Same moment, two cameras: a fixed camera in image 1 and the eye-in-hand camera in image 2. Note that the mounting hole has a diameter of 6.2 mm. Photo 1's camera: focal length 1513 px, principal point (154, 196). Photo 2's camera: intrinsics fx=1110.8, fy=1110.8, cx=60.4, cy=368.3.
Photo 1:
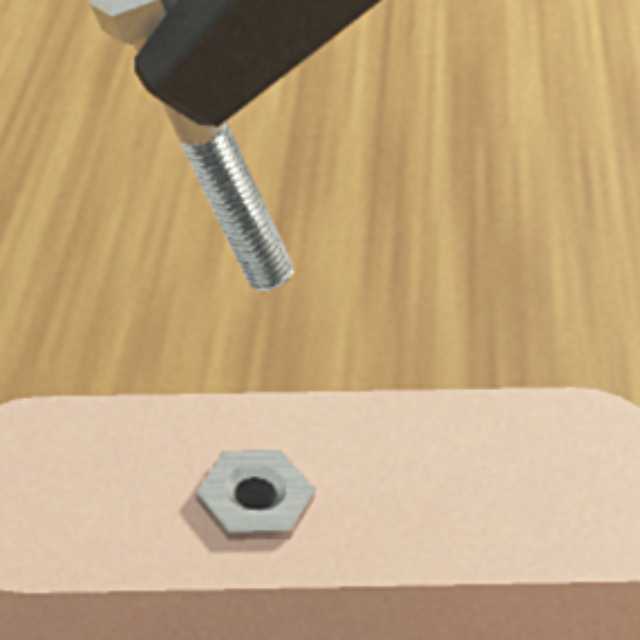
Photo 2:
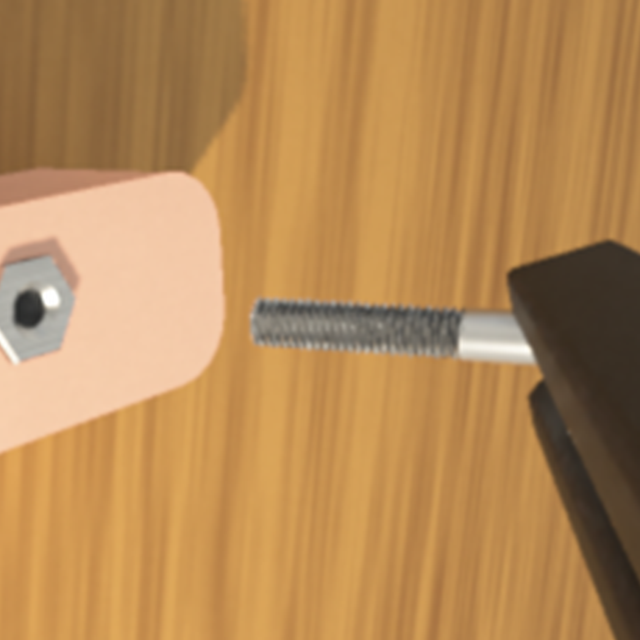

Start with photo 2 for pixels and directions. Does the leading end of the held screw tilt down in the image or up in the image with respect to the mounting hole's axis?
Down

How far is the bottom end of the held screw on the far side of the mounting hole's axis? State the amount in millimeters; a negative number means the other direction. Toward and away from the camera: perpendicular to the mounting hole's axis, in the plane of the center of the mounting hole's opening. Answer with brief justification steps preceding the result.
Photo 2: leading end at (257, 321), mounting hole at (35, 310)
Photo 1: leading end at (271, 275), mounting hole at (256, 487)
Let g be the gap along the axis, d the offset away from photo 2's camera, and s the offset downward in photo 2
s ≈ -3.6 mm
In photo 2 it looks 26.2 mm out along the axis: 0.63 g + 0.78 d + 0.01 s = 26.2
In photo 1 it looks 0.3 mm across the axis (right is positive): -0.97 d + 0.23 s = 0.3
Solving: g = 43.1 mm, d = -1.2 mm
=> -1.2

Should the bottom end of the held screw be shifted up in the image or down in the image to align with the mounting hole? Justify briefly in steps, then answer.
Leading end at (257, 321), mounting hole at (35, 310)
Gap along the axis ≈ 43.1 mm
Pushed straight in, it lands at (33, 285)
Its miss has a component of 24.1 px up in the image
Scale that way ≈ 6.73 px/mm
Offset = 24.1 / 6.73 = 3.6 mm
=> Down

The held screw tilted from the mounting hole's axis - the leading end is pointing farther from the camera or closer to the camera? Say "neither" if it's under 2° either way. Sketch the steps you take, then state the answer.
If it were straight, the held screw would be seen about 50° from end-on
It's seen about 72° from end-on
Its back end leans 72 - 50 = 22° farther from the camera, so its leading end points closer to the camera
=> Closer

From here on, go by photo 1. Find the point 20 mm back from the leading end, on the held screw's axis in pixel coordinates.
(213, 152)

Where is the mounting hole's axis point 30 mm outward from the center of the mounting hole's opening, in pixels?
(264, 333)

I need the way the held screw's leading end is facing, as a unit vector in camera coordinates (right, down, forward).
[0.38, 0.74, 0.56]

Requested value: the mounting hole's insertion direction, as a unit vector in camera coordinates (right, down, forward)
[0.00, 0.79, 0.62]

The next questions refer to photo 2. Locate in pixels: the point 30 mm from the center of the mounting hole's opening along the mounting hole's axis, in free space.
(179, 337)

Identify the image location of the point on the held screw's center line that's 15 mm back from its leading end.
(385, 329)

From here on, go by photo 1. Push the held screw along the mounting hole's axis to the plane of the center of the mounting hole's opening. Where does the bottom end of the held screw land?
(257, 508)
